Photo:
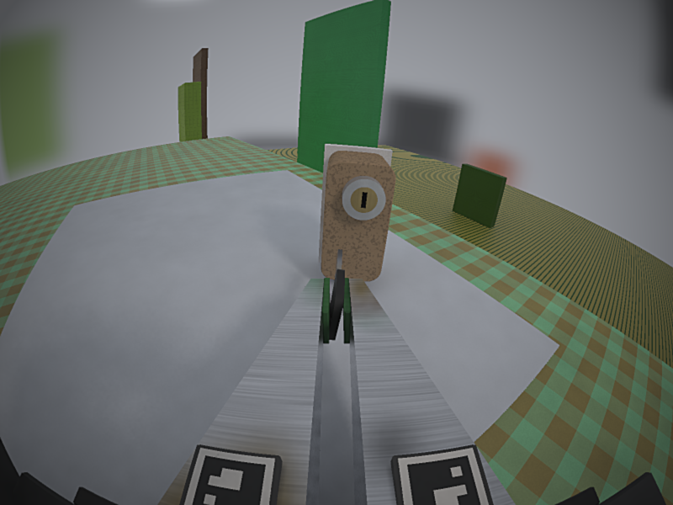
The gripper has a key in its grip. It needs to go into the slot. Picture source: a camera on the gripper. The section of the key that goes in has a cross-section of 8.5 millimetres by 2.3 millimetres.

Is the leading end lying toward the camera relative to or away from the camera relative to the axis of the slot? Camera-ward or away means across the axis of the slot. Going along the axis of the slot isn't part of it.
away

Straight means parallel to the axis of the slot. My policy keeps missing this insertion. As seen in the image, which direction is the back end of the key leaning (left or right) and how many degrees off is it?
Left, 3 degrees

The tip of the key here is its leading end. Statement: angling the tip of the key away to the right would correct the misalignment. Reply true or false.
false

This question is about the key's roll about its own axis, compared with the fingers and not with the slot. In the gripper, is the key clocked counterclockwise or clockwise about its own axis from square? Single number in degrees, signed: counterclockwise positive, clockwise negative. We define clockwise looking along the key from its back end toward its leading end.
-9

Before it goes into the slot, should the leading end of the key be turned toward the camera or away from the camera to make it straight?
away

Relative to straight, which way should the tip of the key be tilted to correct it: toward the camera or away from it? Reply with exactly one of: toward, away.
away

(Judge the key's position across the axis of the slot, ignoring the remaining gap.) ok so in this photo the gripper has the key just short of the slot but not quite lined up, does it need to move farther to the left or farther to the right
farther to the right

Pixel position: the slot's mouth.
(364, 200)

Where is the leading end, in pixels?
(339, 252)

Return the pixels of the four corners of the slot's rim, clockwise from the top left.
(362, 191), (367, 192), (365, 208), (360, 207)

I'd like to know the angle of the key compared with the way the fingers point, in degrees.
6

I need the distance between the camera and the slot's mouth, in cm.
15.7 cm

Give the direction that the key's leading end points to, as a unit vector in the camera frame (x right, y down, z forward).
[0.04, -0.54, 0.84]

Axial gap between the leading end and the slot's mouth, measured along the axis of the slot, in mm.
8.2 mm

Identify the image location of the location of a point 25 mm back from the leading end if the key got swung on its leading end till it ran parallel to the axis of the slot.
(339, 279)

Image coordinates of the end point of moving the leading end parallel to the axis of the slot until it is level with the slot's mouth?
(339, 245)
